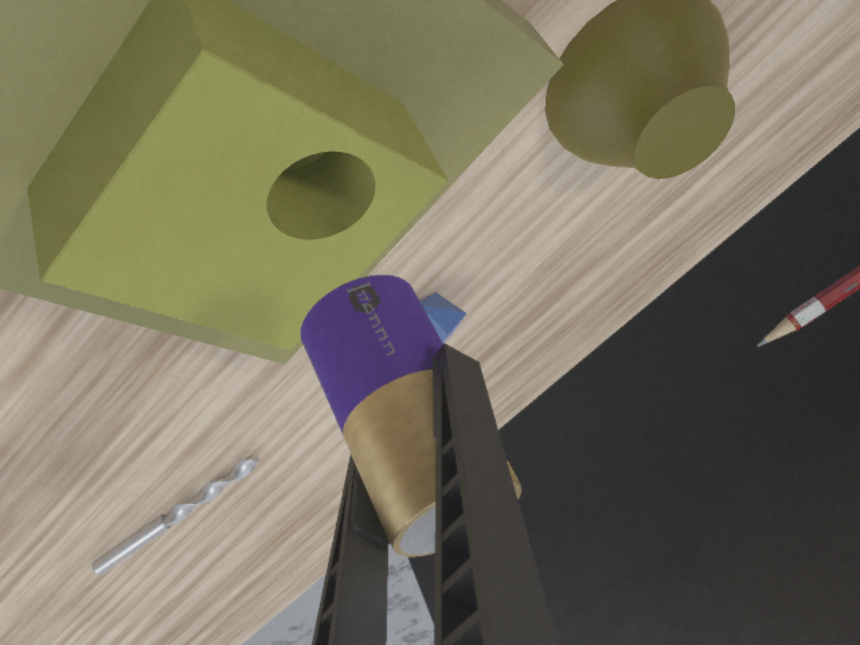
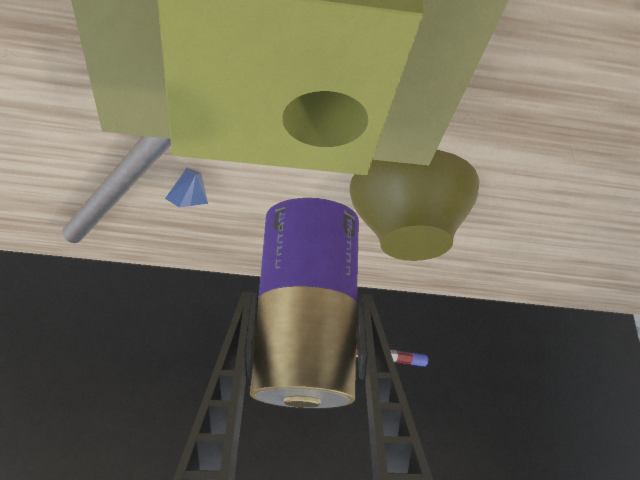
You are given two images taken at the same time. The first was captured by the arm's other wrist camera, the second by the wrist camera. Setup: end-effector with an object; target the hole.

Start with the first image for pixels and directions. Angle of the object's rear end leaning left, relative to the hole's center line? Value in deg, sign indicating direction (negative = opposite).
-2
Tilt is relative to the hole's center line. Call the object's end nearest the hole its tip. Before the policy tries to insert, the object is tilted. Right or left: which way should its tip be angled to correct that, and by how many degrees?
Right, 2 degrees
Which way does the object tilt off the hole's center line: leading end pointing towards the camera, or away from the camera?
towards
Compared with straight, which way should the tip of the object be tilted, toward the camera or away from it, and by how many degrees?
Away from the camera, 5°
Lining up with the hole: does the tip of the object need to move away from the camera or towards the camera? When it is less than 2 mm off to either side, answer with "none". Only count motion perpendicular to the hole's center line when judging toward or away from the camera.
none
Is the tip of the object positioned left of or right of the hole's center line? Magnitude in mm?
3.3 mm left
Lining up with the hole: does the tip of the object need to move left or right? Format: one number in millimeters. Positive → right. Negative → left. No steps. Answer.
+3.3
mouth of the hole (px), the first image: (322, 197)
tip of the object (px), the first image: (358, 316)
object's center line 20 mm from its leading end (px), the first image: (394, 390)
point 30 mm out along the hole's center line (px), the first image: (361, 286)
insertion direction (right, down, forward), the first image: [-0.35, -0.73, 0.59]
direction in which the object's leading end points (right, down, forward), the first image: [-0.41, -0.75, 0.52]
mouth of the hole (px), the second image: (325, 120)
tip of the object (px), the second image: (312, 218)
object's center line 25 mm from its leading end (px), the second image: (307, 303)
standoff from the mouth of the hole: 36.5 mm
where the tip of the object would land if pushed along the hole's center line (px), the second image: (315, 116)
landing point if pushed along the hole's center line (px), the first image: (310, 204)
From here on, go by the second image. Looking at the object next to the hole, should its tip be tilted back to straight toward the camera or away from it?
Its tip should be tilted back away from the camera.
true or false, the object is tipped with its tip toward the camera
true
